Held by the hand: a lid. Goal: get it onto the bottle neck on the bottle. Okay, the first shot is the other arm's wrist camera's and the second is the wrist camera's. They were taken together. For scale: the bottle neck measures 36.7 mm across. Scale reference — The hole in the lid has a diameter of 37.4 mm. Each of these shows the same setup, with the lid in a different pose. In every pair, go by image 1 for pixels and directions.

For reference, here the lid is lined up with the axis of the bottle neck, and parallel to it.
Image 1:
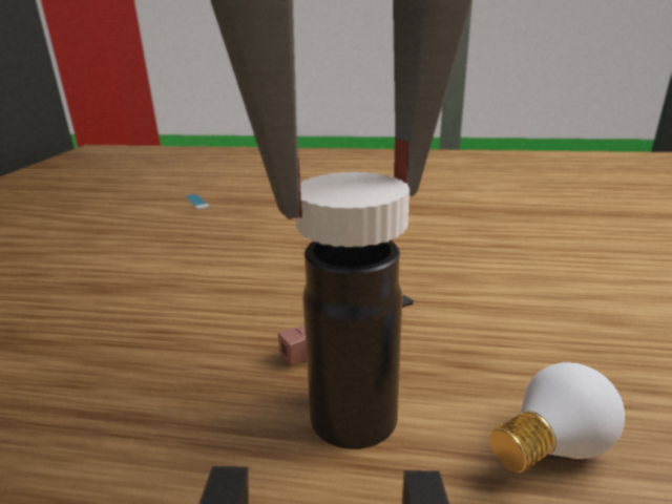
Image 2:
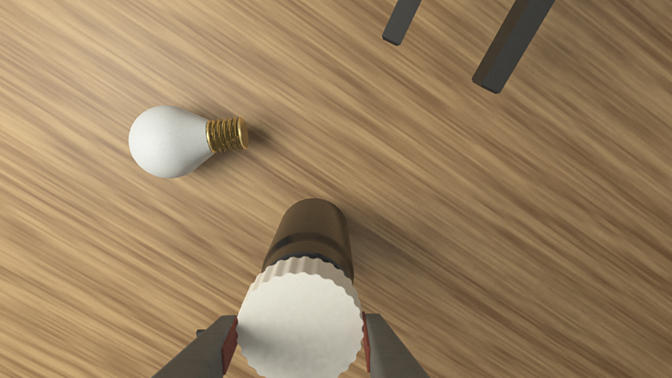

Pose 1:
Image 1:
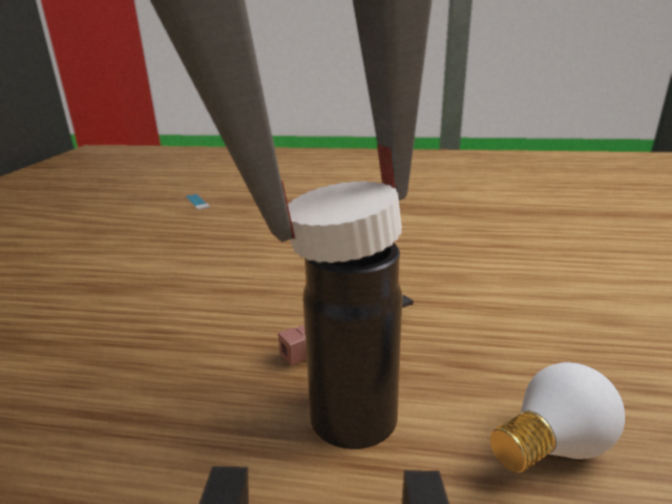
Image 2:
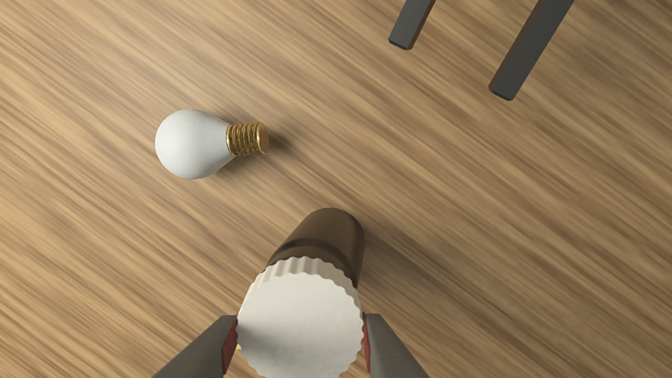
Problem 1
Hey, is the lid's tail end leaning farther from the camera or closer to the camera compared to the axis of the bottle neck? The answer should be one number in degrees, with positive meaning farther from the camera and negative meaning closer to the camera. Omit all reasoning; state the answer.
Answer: -1

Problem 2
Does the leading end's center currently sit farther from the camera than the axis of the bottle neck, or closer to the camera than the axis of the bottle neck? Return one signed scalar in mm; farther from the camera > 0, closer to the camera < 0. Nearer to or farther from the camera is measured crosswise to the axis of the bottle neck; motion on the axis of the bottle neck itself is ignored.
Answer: -1.3

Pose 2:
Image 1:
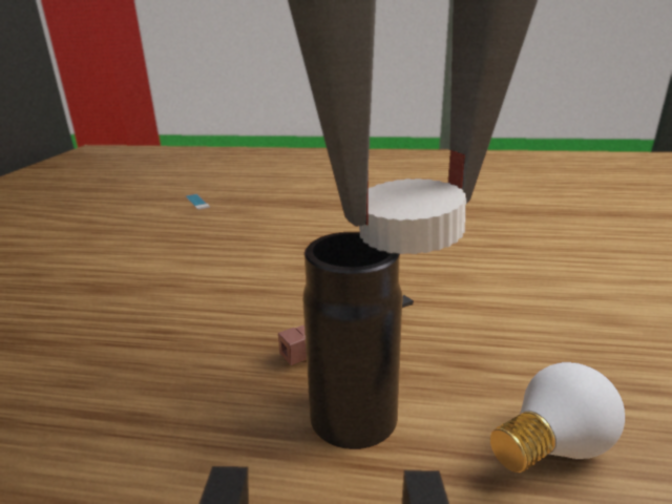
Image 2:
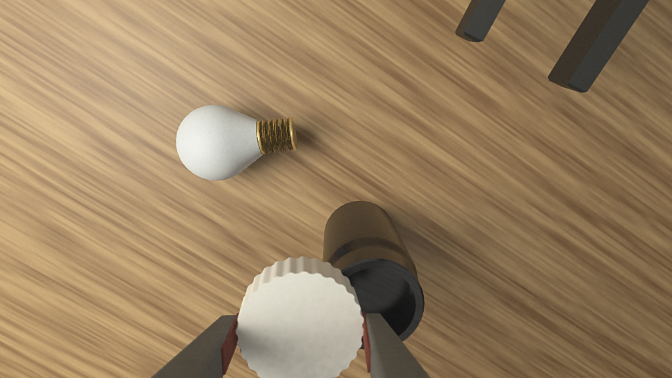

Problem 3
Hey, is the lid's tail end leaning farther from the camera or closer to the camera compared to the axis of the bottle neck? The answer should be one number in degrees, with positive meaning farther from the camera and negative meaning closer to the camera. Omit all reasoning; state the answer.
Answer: -3

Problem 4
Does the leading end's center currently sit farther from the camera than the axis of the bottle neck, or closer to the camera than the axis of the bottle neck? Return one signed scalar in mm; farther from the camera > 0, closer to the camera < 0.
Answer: 13.7

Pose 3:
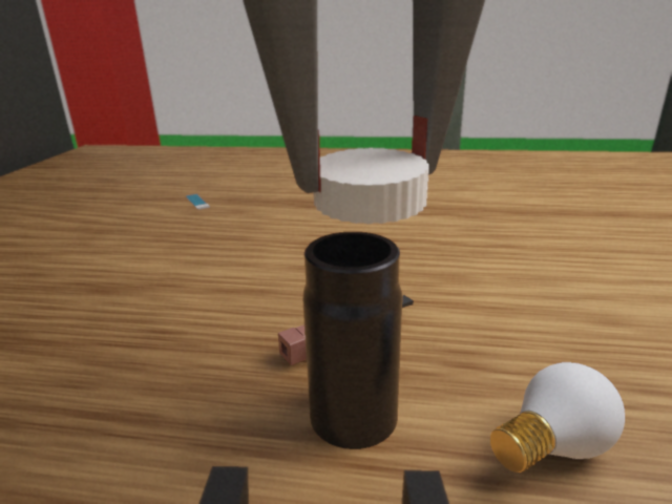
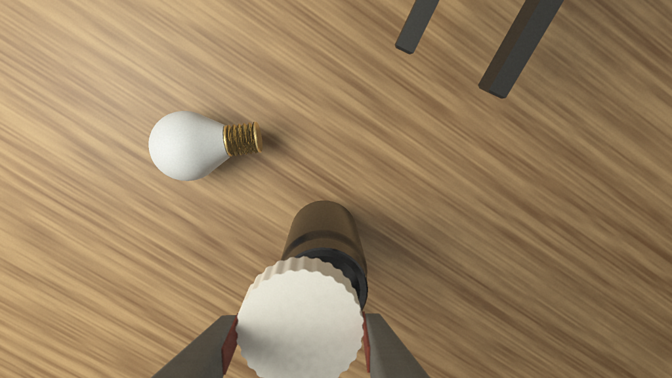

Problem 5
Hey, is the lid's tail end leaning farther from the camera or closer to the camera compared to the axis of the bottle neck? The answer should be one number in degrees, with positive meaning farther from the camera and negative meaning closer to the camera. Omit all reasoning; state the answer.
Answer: -3

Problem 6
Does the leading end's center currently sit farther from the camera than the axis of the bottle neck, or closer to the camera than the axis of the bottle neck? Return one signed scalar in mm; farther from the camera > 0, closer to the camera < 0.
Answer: 2.9
